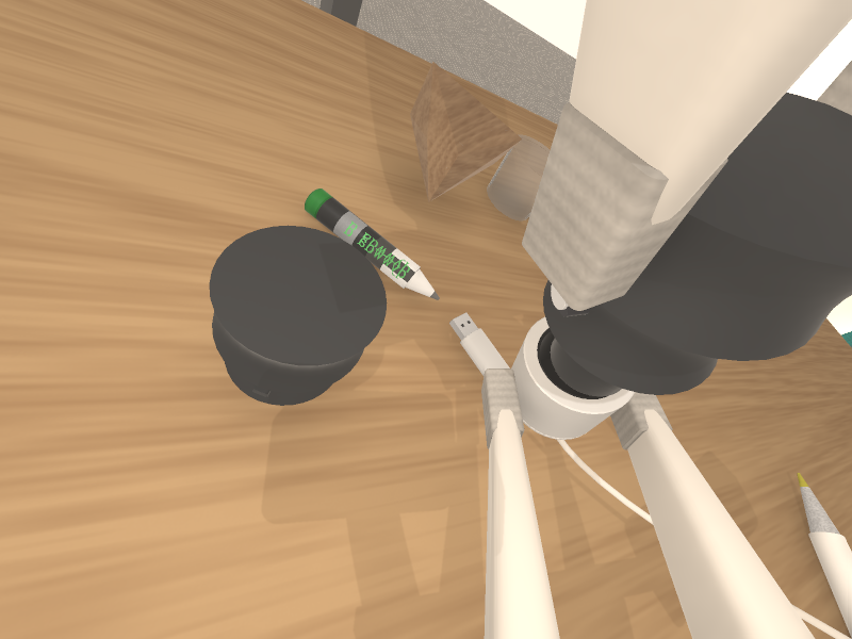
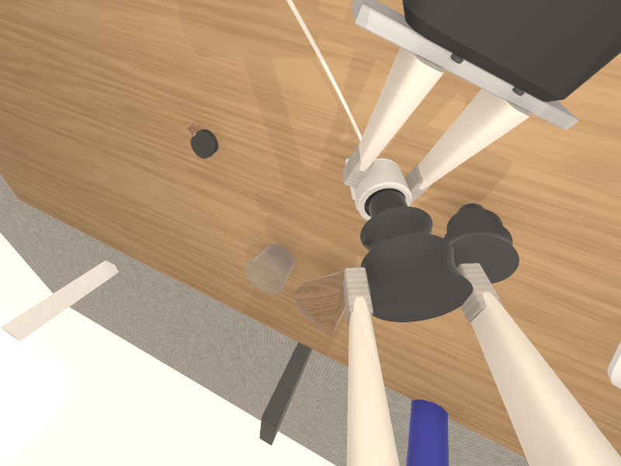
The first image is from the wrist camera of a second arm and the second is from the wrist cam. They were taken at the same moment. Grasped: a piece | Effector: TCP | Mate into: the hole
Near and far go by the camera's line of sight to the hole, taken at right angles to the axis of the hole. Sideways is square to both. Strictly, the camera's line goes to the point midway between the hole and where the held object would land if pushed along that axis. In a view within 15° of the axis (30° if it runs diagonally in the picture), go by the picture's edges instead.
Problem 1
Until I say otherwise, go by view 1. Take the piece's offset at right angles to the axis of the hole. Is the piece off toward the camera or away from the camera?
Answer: toward the camera
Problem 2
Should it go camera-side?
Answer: No.
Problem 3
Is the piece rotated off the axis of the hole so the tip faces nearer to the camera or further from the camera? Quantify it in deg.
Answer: 0°
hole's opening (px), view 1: (580, 357)
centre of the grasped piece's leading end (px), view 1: (587, 361)
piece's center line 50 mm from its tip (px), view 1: (702, 225)
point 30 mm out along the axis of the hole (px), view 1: (629, 296)
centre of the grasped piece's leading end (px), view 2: (386, 204)
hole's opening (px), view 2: (384, 204)
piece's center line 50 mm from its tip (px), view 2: (409, 274)
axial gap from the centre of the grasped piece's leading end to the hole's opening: 2.3 mm
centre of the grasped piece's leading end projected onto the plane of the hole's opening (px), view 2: (385, 201)
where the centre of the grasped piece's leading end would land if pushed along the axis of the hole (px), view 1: (584, 364)
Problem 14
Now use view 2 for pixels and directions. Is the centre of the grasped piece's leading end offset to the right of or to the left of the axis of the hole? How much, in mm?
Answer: right, 1.0 mm
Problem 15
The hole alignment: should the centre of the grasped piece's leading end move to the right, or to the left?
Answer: left
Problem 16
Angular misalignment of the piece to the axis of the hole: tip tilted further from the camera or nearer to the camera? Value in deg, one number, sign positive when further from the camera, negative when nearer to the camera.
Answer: 0
